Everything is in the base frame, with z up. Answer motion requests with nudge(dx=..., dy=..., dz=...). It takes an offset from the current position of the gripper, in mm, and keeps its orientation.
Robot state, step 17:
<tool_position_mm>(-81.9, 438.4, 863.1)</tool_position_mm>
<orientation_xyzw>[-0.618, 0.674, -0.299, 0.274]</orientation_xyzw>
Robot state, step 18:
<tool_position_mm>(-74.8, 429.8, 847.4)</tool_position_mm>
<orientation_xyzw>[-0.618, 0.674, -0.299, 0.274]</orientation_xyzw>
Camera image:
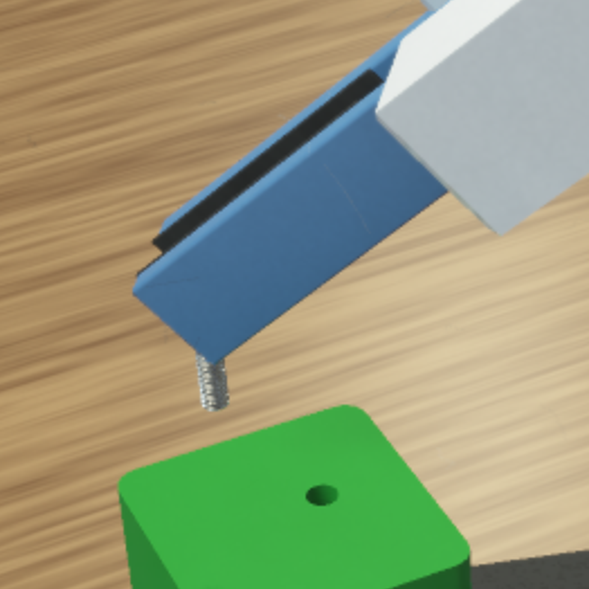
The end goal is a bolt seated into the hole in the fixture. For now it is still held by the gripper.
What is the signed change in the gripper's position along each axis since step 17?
(7.1, -8.6, -15.7)
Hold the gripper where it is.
nudge(dx=0.0, dy=0.0, dz=0.0)
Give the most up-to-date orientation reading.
[-0.618, 0.674, -0.299, 0.274]
